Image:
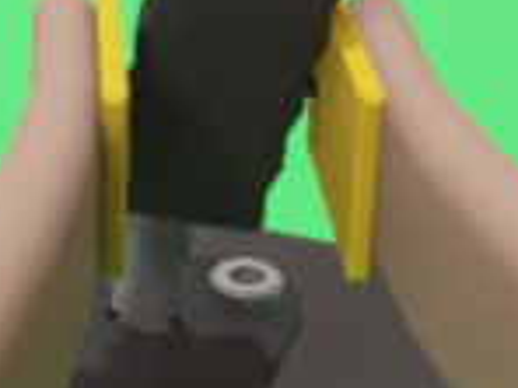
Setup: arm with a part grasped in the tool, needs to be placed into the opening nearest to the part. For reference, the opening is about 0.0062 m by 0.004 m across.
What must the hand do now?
Swing the part's top 12 degrees left and 14 degrees to the far side, pivoting on its tip. Turn it 23 degrees clockwise, as seen from its top. Then push it straight in.

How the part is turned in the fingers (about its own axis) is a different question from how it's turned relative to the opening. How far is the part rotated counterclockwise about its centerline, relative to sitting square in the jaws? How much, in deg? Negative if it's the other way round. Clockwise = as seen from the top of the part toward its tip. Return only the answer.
-1

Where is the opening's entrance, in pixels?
(143, 315)

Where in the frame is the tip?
(143, 306)

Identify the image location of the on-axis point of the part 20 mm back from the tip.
(196, 136)

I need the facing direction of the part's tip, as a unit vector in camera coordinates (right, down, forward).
[-0.19, 0.81, 0.56]

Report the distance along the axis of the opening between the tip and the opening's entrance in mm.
0.9 mm

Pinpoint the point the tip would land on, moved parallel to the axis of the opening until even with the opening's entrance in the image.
(142, 315)

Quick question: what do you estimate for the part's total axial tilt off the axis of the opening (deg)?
18 degrees
